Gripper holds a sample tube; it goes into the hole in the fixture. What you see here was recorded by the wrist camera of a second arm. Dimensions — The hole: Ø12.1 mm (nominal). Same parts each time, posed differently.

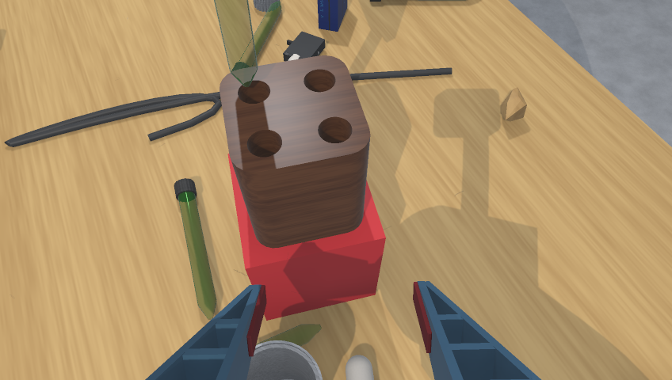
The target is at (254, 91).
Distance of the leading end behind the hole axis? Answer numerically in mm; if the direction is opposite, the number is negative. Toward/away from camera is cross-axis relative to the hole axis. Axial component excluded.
+4
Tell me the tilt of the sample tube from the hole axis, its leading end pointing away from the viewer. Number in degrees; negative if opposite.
+5.2
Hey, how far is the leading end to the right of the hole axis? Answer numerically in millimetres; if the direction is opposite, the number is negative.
-2
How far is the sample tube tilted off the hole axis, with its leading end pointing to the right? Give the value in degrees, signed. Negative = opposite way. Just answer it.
-1.5
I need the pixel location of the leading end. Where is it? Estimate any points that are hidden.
(246, 84)

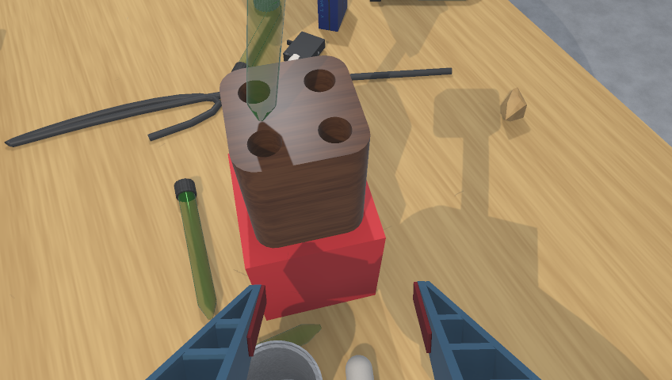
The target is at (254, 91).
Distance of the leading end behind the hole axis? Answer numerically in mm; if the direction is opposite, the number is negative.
-15
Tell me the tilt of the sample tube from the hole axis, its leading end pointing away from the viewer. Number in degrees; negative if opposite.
+4.2
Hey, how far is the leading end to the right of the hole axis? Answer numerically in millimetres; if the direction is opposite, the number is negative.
0
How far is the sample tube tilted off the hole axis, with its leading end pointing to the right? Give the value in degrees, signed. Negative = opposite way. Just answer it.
-8.9
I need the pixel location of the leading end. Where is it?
(260, 118)

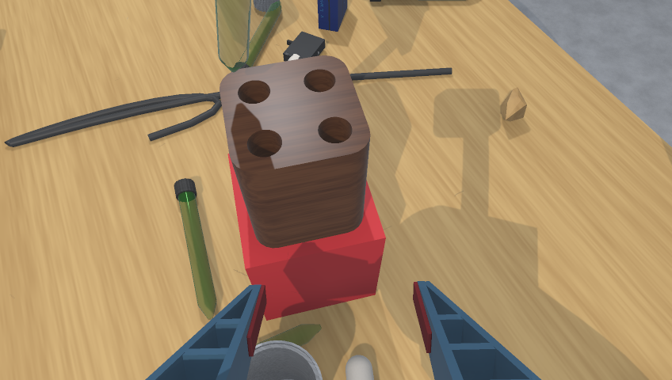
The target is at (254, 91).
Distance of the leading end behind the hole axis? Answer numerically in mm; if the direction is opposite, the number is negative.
+3
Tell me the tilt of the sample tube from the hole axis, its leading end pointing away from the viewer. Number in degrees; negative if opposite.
+17.3
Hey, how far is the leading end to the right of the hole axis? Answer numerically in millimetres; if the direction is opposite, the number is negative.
-5
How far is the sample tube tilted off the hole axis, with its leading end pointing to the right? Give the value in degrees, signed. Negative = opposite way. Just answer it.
-7.5
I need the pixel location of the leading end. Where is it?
(233, 69)

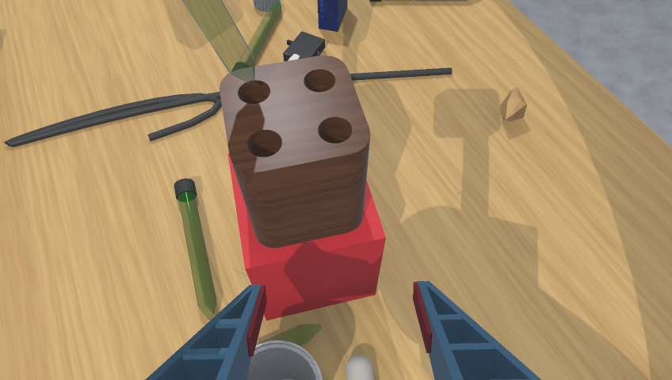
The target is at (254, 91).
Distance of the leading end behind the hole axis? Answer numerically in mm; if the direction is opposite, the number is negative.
0
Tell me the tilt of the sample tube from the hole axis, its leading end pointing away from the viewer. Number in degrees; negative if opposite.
+2.1
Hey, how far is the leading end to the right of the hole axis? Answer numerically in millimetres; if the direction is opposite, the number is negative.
0
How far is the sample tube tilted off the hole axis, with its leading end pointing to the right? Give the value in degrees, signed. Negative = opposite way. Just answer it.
+14.5
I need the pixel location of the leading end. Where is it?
(251, 81)

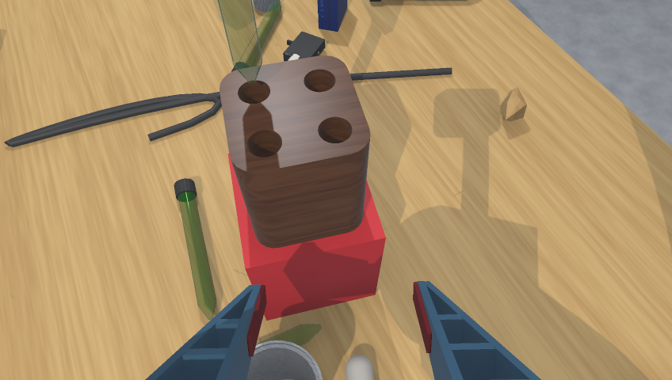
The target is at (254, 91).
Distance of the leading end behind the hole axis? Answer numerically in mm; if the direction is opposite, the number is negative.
0
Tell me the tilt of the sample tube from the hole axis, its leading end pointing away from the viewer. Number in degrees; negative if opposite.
0.0
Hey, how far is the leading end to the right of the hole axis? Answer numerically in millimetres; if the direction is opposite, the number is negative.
0
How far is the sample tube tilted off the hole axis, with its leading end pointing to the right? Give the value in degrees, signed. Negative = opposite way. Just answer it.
0.0
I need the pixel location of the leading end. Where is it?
(251, 81)

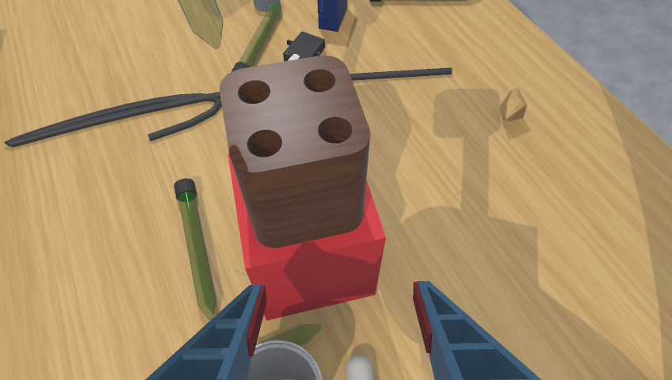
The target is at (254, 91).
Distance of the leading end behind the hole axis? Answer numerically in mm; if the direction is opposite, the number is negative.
-2
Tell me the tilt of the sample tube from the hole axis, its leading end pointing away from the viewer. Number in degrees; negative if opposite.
+0.8
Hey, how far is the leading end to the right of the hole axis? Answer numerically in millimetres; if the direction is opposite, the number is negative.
-9
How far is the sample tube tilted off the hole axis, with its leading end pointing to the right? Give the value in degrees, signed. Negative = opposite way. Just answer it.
+6.7
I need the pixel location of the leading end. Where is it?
(216, 46)

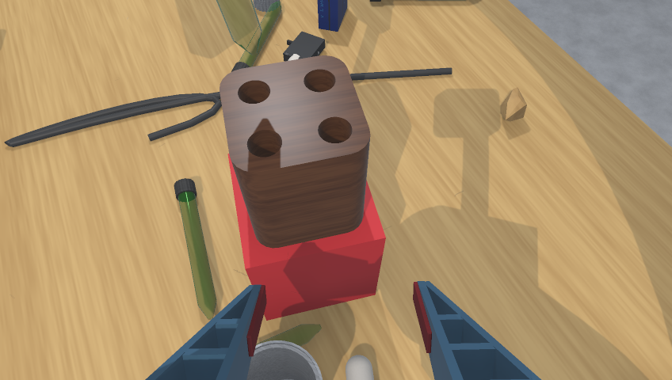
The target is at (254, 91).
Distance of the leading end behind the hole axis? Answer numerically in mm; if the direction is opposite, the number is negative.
+1
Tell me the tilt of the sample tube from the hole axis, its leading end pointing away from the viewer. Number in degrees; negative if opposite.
+5.6
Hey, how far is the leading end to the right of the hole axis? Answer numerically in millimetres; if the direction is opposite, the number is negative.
+3
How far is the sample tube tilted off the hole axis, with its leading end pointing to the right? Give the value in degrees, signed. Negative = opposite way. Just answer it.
+7.0
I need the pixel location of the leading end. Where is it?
(253, 52)

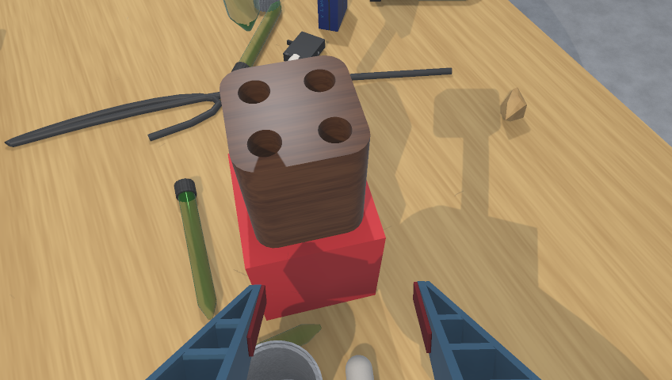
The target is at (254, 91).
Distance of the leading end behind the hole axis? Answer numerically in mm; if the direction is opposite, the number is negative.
0
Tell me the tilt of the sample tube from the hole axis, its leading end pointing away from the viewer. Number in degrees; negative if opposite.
+15.5
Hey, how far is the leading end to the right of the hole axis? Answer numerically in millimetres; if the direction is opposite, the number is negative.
+2
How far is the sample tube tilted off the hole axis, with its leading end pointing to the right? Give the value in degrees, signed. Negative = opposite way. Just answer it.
+2.5
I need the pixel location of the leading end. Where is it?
(248, 28)
